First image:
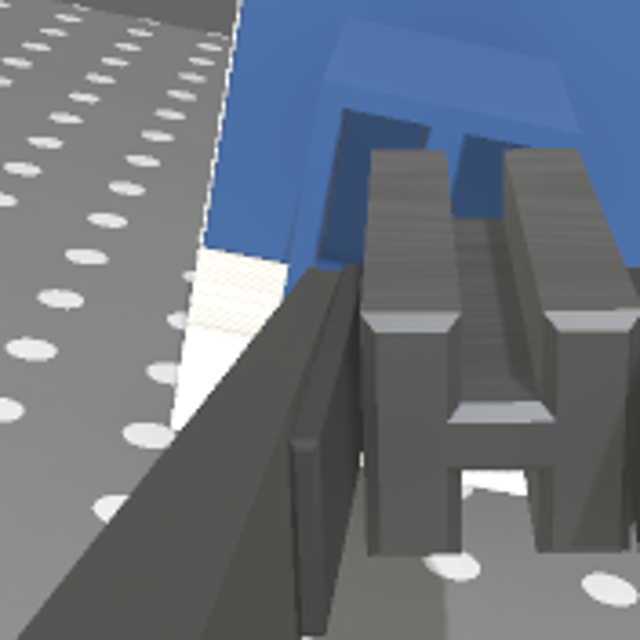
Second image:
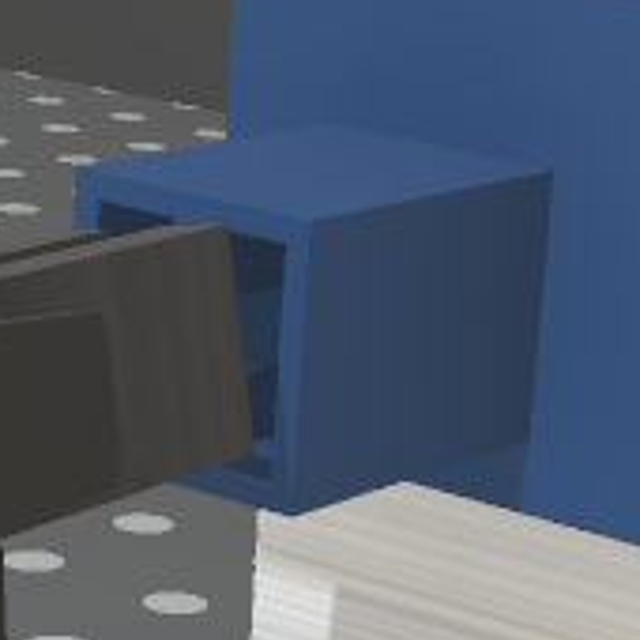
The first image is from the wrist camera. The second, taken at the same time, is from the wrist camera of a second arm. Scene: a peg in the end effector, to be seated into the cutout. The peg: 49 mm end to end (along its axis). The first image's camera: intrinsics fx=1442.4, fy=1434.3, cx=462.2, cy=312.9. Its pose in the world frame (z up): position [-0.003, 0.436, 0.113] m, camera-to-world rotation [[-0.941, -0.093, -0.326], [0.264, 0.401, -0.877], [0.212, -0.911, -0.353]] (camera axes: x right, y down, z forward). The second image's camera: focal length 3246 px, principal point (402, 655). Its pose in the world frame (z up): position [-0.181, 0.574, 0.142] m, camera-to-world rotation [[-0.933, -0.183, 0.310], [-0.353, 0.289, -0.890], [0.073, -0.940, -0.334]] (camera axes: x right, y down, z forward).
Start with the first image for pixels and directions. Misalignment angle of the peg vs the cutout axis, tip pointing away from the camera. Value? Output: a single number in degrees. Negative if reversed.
-1

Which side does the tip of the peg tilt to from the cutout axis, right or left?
left

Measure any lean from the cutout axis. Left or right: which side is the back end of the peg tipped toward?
Right

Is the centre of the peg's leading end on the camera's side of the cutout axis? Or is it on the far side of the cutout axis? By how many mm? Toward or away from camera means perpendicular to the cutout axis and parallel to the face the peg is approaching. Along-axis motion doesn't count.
1.8 mm to the camera's side

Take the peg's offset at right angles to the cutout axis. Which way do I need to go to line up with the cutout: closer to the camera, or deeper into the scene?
Deeper into the scene.

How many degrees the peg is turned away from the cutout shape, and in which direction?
12° counterclockwise

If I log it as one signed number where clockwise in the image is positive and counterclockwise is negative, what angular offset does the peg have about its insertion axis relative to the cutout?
-12°
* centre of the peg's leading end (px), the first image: (473, 242)
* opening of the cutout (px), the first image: (426, 229)
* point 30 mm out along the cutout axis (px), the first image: (420, 323)
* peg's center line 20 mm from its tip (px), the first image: (483, 309)
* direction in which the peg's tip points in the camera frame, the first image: [-0.04, -0.38, 0.92]
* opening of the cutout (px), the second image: (182, 340)
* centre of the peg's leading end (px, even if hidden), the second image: (158, 338)
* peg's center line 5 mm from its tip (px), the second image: (126, 347)
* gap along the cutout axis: 9.8 mm
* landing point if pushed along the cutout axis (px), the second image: (222, 323)
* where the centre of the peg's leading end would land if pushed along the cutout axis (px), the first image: (472, 215)
